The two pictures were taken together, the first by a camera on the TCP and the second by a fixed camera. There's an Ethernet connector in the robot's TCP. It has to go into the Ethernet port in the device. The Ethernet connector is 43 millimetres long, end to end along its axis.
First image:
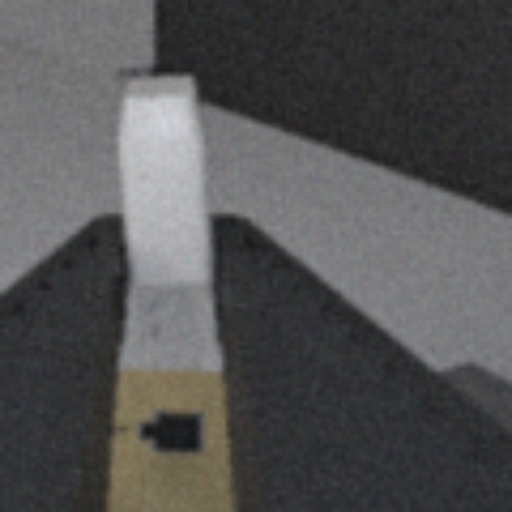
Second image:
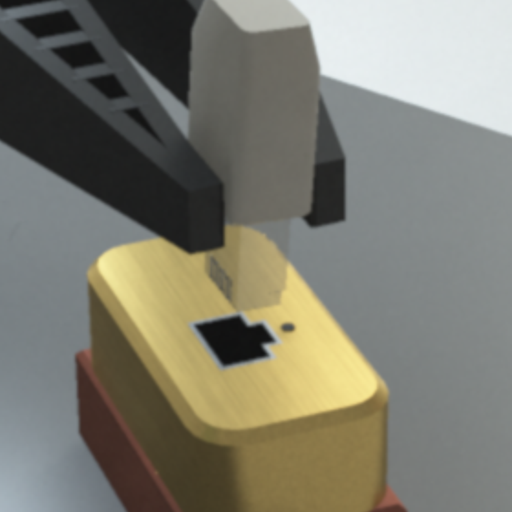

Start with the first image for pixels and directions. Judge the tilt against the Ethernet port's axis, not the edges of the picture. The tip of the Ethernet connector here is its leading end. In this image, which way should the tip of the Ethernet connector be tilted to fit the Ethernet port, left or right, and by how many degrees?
Left, 3.8 degrees

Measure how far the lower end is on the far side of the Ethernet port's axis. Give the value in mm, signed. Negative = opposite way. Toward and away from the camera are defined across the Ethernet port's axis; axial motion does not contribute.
4.7

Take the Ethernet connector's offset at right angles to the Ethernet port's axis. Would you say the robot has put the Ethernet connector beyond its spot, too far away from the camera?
Yes

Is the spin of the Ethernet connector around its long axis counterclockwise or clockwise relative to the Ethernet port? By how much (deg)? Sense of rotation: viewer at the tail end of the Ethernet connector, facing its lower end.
1.6 degrees counterclockwise
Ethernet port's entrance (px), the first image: [177, 431]
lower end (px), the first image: [178, 355]
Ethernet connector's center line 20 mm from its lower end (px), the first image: [170, 235]
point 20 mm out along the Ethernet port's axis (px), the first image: [177, 316]
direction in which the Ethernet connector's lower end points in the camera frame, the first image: [0.07, 0.94, 0.35]
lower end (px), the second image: [242, 289]
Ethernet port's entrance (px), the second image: [231, 340]
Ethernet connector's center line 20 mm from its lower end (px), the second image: [249, 160]
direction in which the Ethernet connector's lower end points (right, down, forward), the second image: [-0.06, 0.87, 0.50]
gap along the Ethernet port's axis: 11.2 mm
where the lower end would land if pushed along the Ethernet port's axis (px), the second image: [243, 357]
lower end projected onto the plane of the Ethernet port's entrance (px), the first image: [178, 417]

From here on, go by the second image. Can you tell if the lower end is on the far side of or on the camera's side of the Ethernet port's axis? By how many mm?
4.4 mm to the camera's side
